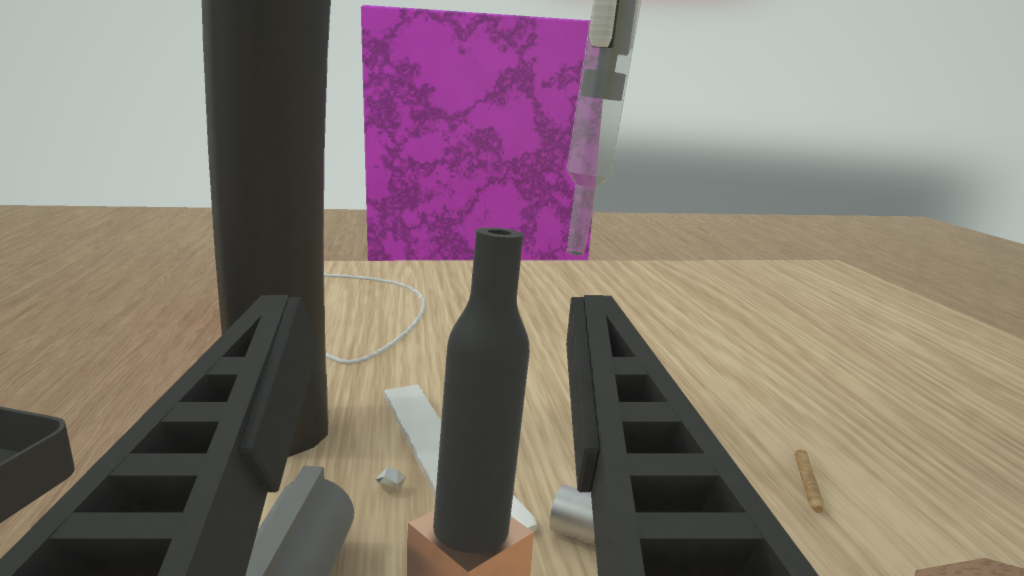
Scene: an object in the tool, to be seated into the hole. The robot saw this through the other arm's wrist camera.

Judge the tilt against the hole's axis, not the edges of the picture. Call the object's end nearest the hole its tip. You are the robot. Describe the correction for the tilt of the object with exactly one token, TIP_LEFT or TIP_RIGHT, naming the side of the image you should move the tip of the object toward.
TIP_RIGHT
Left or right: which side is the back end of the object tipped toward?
Right
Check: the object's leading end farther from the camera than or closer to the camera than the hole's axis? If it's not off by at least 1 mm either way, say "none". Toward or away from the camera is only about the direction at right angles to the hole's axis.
Closer
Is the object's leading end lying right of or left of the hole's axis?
Right
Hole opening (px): [499, 232]
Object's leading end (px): [575, 253]
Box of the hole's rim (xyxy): [487, 229, 511, 234]
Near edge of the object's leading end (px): [575, 254]
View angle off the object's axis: 77.7°
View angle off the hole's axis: 79.5°
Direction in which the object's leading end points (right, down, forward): [-0.13, 0.95, 0.28]
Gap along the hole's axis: 0.2 mm
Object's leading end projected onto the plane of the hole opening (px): [575, 253]
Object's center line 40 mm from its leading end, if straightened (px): [596, 91]
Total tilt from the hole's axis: 2.0°
